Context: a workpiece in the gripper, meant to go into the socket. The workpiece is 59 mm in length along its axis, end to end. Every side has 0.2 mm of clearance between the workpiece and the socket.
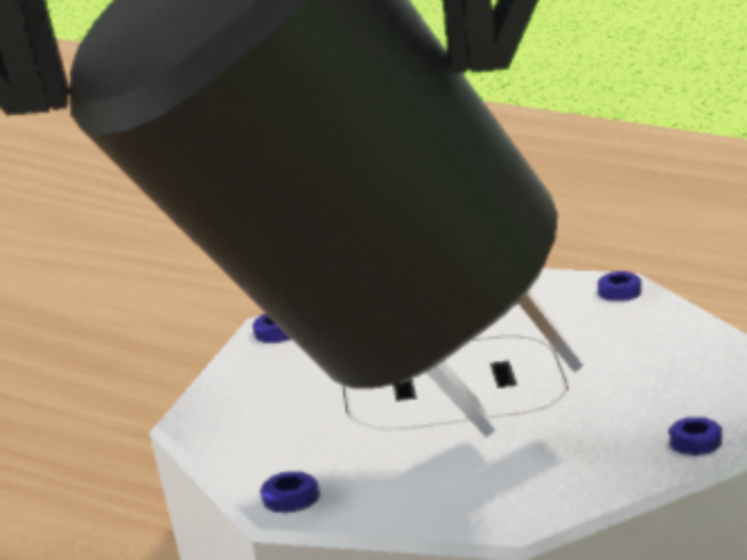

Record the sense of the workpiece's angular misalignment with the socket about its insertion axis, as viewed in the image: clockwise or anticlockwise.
anticlockwise
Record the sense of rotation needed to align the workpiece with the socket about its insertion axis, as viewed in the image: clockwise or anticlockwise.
clockwise
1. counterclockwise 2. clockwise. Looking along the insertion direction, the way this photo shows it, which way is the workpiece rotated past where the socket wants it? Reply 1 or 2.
1
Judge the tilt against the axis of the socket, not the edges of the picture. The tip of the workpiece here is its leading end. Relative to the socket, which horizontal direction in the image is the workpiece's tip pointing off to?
Right
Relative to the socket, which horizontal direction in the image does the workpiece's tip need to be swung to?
Left
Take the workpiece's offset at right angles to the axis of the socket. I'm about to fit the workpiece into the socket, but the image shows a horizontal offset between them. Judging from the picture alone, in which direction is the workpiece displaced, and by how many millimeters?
Right, 9 mm.
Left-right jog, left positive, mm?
9 mm
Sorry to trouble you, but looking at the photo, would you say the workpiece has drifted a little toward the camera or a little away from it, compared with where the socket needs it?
toward
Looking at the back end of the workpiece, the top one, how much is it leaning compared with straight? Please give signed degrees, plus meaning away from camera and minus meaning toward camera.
-16.5°
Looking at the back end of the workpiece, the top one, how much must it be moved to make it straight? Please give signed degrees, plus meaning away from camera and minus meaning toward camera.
+16.5°
